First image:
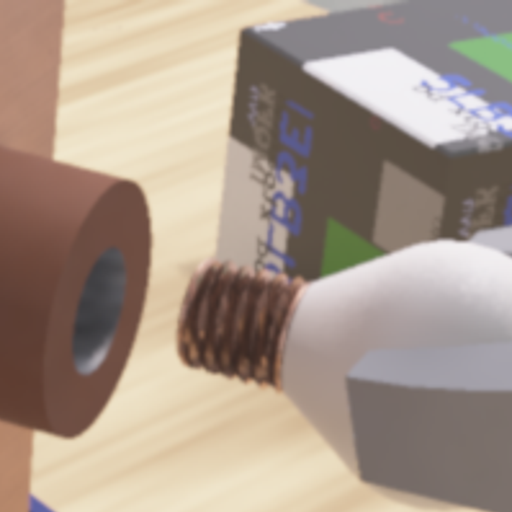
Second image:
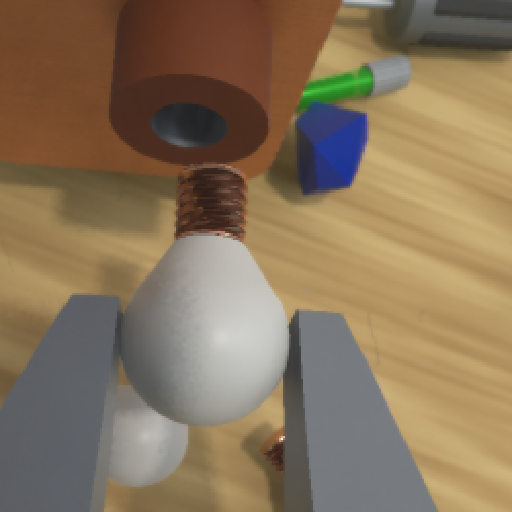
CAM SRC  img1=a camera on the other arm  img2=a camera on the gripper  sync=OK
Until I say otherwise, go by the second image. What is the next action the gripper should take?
Move the held part 4 mm left. Then slide it straight in.
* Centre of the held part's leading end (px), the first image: (196, 311)
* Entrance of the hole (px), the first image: (99, 310)
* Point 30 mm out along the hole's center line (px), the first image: (367, 384)
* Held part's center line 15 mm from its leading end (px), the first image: (330, 347)
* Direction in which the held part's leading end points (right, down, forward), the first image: [-0.92, -0.30, 0.26]
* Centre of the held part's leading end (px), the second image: (212, 178)
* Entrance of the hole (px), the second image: (189, 127)
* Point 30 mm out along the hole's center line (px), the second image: (177, 299)
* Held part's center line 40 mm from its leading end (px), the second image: (200, 420)
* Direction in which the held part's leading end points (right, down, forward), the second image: [0.05, -0.99, 0.15]
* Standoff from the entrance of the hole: 9 mm
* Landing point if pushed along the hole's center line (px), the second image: (215, 127)
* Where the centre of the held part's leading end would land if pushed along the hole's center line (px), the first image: (117, 289)
